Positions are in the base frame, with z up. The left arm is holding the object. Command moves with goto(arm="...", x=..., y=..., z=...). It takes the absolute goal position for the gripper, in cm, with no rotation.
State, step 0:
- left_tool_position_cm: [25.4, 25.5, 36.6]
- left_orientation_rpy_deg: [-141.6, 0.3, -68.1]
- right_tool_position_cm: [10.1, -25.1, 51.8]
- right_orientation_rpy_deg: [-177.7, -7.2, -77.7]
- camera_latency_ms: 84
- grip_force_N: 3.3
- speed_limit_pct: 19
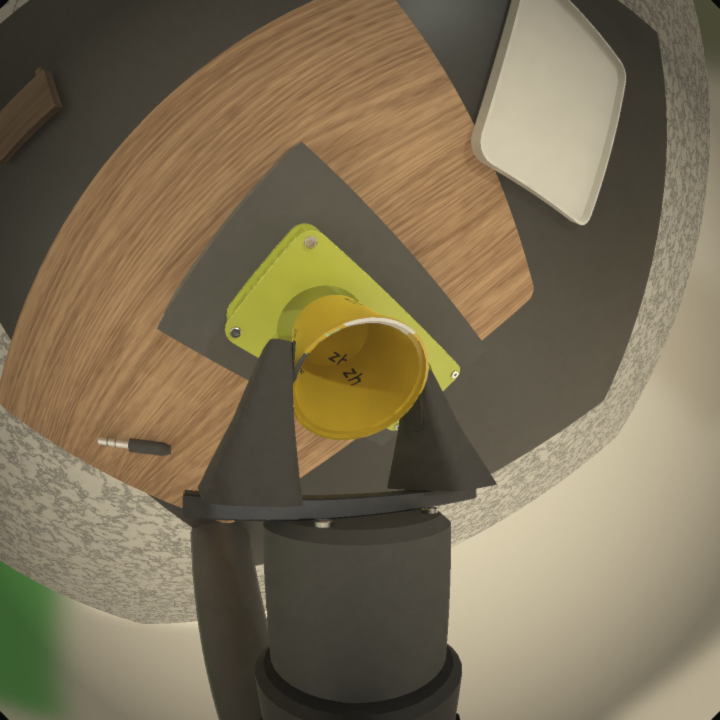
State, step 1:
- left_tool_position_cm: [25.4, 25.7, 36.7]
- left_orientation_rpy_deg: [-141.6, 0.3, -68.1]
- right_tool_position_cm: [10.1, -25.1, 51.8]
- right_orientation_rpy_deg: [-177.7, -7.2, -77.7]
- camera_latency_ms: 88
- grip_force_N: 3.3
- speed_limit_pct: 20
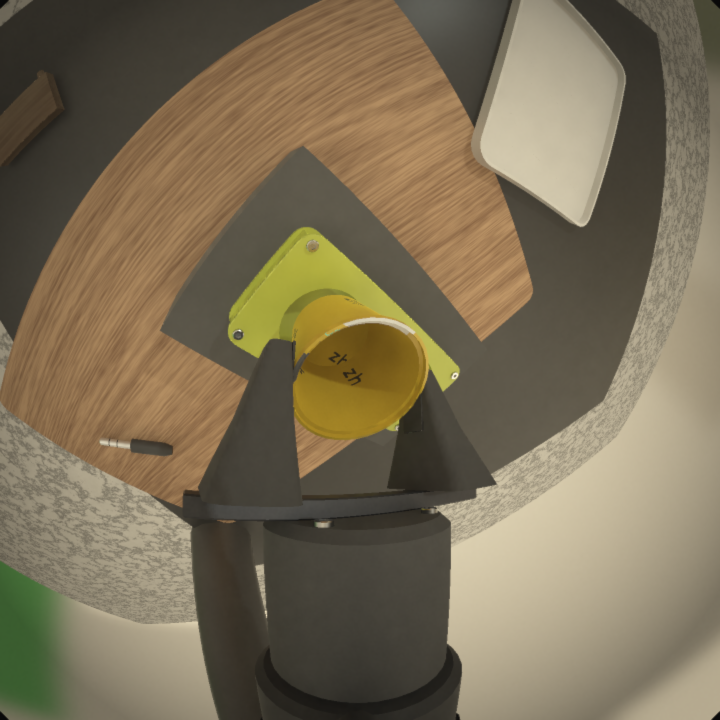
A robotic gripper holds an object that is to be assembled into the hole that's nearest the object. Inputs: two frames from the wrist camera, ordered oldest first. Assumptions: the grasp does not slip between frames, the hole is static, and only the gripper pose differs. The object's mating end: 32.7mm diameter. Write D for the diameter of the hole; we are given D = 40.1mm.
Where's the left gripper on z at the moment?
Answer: 36.7 cm

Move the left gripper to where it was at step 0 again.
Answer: goto(arm="left", x=25.4, y=25.5, z=36.6)

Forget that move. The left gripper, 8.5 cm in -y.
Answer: goto(arm="left", x=25.4, y=17.2, z=36.7)
